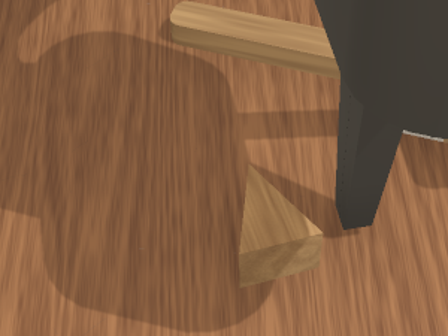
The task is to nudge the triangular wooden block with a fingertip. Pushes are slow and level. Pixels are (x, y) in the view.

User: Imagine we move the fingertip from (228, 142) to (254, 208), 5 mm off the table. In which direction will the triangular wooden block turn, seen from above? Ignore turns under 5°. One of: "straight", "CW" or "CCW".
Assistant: straight
